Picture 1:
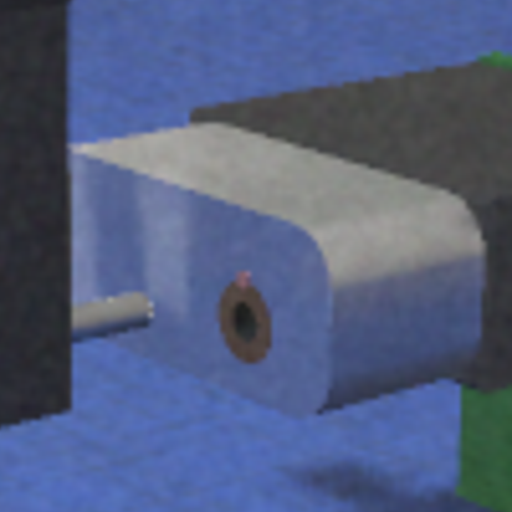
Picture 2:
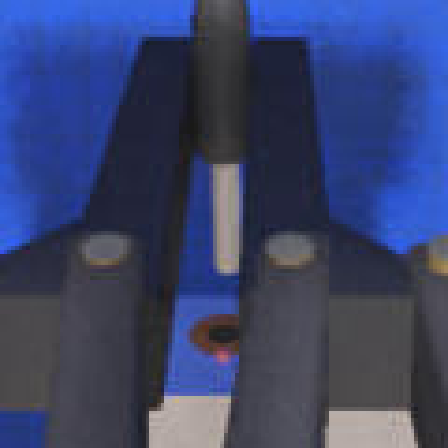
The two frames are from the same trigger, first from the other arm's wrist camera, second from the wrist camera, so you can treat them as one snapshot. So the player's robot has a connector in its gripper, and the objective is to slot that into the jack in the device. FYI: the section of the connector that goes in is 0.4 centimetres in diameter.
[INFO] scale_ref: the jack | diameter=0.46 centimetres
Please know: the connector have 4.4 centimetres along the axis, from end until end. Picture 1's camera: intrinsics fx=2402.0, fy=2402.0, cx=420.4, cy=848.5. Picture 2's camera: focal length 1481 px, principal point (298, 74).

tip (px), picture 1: (145, 309)
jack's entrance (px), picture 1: (245, 322)
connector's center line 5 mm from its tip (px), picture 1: (109, 316)
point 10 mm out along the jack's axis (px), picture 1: (177, 338)
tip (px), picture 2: (227, 267)
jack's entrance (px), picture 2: (223, 334)
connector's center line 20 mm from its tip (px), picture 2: (224, 137)
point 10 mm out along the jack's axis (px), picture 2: (221, 274)
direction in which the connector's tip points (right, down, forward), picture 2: [0.00, 0.89, 0.46]
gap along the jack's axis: 13.8 mm
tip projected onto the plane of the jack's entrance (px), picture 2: (230, 351)
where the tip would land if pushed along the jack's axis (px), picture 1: (239, 287)

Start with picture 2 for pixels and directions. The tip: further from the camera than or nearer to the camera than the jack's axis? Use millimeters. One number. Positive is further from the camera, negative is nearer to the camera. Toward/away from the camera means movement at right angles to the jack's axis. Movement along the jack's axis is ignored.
-3.9

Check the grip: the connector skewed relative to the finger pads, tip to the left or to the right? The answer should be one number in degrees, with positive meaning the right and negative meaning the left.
0
